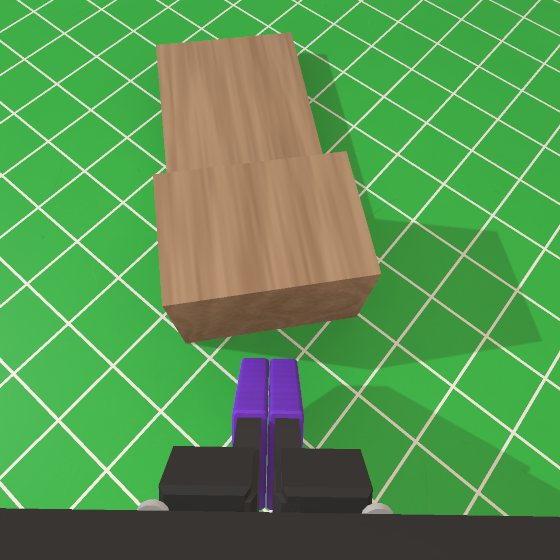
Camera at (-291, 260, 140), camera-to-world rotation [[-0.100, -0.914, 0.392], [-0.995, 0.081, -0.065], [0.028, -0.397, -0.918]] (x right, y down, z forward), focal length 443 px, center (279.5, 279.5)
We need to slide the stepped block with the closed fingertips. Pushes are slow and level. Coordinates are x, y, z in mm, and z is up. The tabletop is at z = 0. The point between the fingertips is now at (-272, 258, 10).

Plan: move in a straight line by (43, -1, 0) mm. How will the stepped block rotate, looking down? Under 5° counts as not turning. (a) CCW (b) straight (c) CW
b
